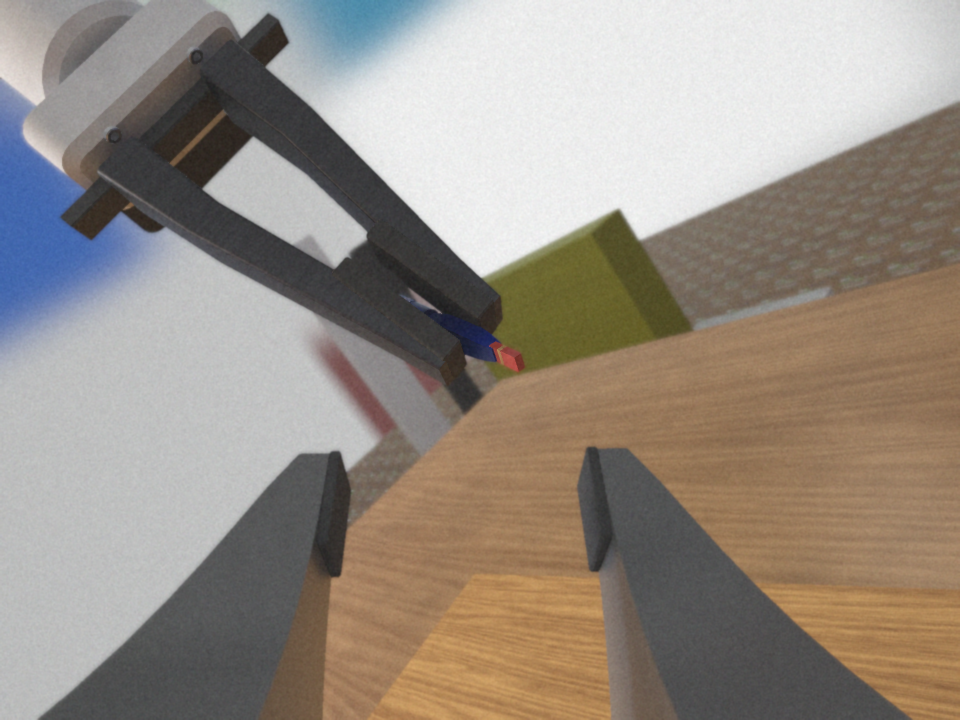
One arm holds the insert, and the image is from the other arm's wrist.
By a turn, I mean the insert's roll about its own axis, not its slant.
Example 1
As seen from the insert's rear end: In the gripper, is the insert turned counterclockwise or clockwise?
Counterclockwise
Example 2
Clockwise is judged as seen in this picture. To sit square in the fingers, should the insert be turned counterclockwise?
Yes
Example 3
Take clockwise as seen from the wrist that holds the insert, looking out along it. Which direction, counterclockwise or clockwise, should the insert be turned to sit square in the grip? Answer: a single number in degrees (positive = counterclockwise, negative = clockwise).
-21
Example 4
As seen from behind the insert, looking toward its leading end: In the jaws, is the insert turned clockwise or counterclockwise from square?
Counterclockwise
